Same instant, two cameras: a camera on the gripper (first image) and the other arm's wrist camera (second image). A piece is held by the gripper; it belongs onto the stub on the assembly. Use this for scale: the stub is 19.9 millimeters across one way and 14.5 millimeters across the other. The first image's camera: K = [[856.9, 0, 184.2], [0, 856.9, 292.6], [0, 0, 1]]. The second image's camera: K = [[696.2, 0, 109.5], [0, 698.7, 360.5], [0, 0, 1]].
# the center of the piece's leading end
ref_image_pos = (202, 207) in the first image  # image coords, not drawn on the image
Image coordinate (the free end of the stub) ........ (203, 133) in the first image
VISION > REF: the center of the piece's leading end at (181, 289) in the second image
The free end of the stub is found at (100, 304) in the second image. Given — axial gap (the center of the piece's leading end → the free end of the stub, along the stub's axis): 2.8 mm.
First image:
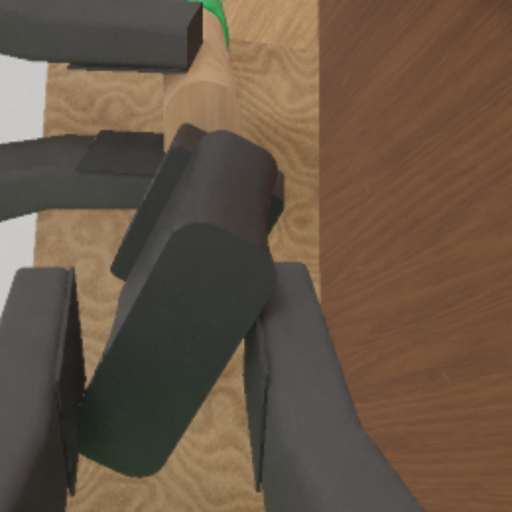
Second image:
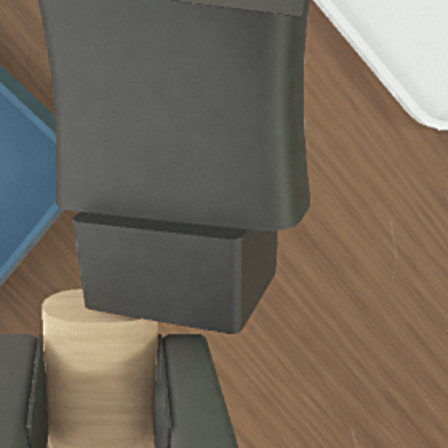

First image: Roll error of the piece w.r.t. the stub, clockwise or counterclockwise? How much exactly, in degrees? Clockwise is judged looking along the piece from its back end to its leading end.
27° clockwise
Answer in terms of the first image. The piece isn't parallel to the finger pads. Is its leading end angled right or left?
Right
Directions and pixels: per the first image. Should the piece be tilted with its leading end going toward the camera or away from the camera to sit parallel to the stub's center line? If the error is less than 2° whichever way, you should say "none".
Toward
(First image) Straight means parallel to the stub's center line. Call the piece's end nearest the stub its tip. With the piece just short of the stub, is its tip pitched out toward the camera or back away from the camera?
Back away from the camera
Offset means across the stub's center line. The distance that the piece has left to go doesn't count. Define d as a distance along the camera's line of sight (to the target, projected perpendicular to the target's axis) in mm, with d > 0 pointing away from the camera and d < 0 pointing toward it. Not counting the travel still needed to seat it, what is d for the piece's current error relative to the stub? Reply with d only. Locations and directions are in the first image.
13.7
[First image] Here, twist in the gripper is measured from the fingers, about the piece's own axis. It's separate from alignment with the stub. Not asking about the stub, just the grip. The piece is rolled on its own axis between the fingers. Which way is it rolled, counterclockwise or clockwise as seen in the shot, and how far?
Clockwise, 27°
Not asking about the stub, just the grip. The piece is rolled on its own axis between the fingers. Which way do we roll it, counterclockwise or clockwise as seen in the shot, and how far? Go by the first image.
Counterclockwise, 27°
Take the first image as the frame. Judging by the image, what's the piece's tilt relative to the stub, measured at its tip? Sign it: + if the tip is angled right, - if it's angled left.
6°
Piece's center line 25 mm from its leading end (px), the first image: (189, 260)
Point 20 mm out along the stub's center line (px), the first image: (208, 177)
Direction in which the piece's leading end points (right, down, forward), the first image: [0.10, -0.43, 0.90]
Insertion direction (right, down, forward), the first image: [-0.02, -0.52, 0.85]
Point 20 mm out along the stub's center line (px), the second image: (99, 187)
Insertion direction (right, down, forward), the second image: [0.00, 0.89, 0.46]
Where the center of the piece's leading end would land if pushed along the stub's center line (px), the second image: (180, 305)
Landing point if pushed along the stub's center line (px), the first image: (201, 201)
